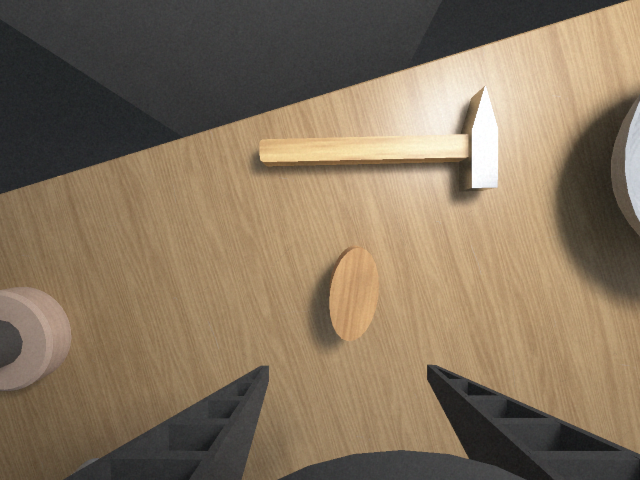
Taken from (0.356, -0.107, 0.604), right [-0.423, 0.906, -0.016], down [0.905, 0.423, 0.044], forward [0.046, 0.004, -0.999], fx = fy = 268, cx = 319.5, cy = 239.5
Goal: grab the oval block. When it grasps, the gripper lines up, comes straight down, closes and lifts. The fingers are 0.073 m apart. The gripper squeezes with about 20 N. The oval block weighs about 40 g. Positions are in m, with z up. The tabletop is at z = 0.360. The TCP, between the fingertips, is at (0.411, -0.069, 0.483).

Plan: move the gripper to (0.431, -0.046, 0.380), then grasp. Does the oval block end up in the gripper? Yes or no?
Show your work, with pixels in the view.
Open fingertips: (309, 339) and (395, 338)
Their height above the table: 0.020 m
Way in: clear.
The fingers overlap it by 0.008 m from their tips.
They meet a corner or a slope.
That's too steep for friction to hold.
Answer: No

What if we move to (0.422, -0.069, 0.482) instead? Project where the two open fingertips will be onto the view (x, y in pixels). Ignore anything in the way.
(260, 391) and (416, 390)

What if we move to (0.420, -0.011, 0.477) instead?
(371, 431) and (521, 431)
